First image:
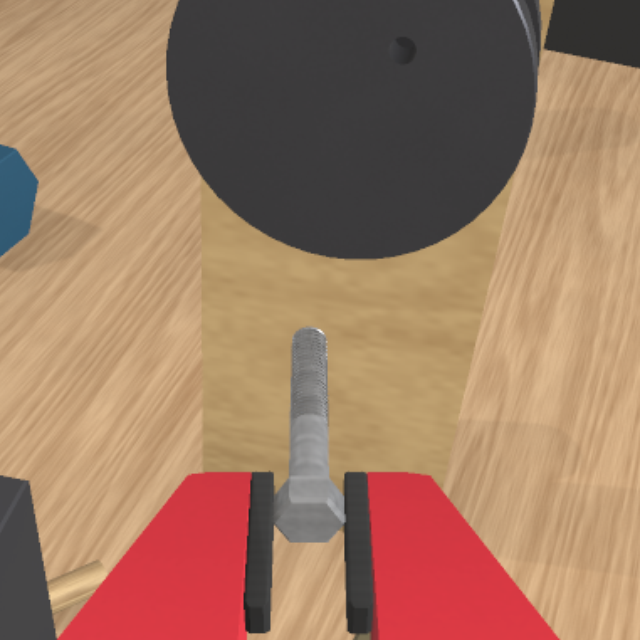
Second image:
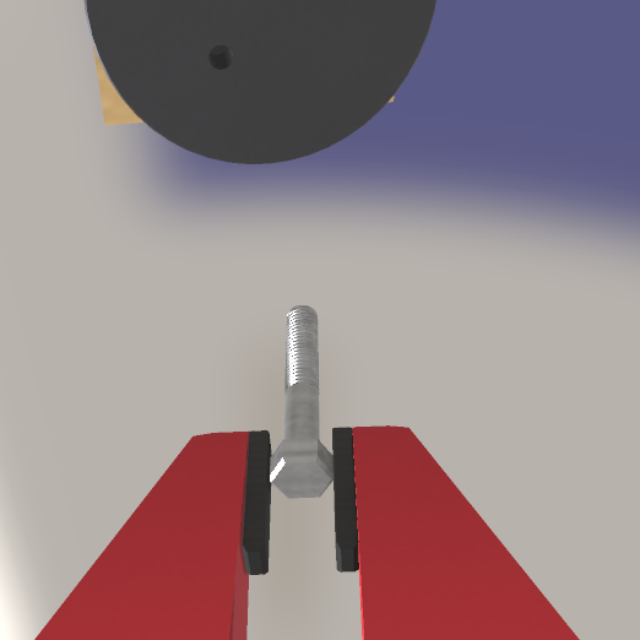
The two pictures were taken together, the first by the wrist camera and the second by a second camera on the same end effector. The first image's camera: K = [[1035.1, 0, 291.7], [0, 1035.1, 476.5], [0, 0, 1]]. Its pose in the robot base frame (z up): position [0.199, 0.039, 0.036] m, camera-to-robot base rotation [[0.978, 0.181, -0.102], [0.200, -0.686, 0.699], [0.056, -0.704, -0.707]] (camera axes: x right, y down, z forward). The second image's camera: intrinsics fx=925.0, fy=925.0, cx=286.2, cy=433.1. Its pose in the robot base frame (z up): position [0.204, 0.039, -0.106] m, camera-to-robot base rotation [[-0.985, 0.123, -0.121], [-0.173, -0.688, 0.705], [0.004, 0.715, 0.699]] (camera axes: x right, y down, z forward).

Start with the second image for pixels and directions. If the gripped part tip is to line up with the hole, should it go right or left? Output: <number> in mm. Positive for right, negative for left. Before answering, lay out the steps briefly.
Tip at (302, 316), hole at (220, 57)
Gap along the axis ≈ 81.3 mm
Pushed straight in, it lands at (222, 57)
Its miss has a component of 1.3 px right
Scale that way ≈ 5.34 px/mm
Offset = 1.3 / 5.34 = 0.2 mm
Answer: -0.2
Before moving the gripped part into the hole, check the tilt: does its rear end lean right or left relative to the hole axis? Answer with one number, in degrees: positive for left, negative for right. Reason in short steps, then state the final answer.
Tip at (302, 316)
20 mm back along its center line: (301, 428)
If it were straight, that would be at (335, 425)
The difference has a component of 33.0 px left
At about 9.06 px/mm, that's 33.0 / 9.06 = 3.6 mm
Its rear end leans asin(3.6 / 20) = 10° that way, so its tip points right
Answer: 10
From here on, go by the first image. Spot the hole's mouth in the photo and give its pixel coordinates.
(402, 50)
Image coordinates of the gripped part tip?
(309, 340)
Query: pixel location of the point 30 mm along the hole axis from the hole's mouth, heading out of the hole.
(377, 132)
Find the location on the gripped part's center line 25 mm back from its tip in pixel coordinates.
(308, 501)
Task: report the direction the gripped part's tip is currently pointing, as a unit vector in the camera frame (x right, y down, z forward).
[0.01, -0.70, 0.71]
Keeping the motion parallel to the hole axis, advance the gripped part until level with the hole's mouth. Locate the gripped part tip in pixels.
(401, 50)
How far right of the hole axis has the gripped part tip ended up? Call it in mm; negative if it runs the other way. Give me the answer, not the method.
-0.3
